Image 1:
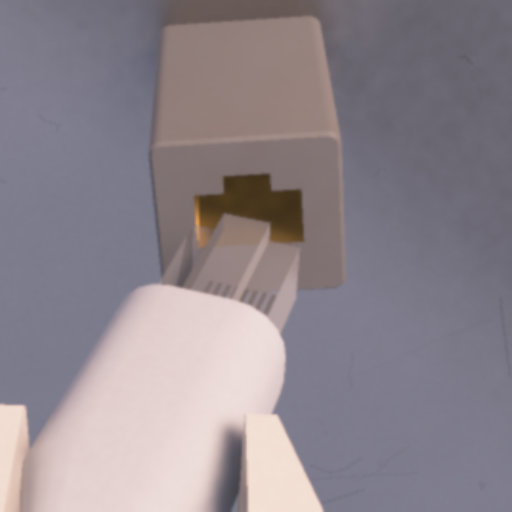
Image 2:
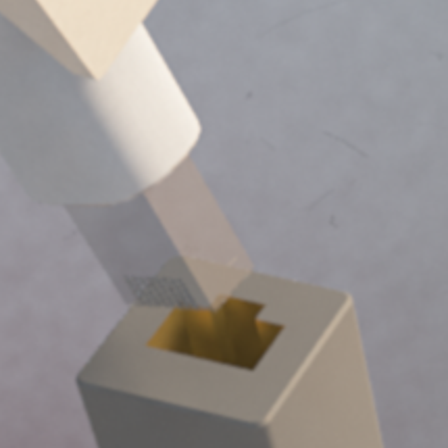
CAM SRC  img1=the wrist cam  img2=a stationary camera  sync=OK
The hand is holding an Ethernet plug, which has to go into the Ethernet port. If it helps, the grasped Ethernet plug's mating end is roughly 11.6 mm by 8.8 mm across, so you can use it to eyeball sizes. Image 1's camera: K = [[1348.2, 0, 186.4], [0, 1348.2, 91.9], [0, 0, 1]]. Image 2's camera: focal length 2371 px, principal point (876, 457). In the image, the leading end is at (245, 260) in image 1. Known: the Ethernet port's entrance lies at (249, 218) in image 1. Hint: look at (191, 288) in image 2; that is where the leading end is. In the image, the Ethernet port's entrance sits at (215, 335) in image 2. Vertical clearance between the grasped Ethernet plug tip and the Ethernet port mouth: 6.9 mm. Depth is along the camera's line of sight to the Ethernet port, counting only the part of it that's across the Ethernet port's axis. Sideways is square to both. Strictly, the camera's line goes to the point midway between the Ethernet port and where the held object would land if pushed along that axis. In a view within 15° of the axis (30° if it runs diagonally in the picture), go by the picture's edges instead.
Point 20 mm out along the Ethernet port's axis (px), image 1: (254, 327)
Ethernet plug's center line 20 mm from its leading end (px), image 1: (184, 377)
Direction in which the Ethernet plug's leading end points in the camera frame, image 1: [0.32, -0.45, 0.84]
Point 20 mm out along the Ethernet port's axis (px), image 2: (173, 178)
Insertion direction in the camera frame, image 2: [-0.01, 0.69, 0.72]
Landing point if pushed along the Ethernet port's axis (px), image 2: (205, 340)
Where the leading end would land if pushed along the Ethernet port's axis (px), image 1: (244, 225)

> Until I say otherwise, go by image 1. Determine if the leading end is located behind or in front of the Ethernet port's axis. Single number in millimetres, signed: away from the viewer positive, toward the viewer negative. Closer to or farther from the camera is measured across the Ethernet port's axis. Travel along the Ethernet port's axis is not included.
0.9

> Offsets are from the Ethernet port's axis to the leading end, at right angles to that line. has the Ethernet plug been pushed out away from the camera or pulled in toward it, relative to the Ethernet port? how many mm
pushed out away from the camera, 0.9 mm

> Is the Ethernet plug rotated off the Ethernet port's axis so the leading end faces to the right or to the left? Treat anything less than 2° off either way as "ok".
Right

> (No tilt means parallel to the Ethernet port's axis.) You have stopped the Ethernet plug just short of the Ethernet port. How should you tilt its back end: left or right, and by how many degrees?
Right, 18°

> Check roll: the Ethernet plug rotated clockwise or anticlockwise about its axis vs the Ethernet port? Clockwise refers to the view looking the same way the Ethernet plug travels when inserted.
Clockwise

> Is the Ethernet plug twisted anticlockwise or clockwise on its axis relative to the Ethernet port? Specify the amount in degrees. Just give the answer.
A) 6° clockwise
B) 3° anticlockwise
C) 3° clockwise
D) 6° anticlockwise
A

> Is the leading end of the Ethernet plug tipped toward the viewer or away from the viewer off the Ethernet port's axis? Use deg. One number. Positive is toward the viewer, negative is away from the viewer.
1

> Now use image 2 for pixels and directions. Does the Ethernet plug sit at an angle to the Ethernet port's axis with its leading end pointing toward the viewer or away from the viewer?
Toward

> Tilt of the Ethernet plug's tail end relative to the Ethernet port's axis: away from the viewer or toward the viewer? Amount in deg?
11° away
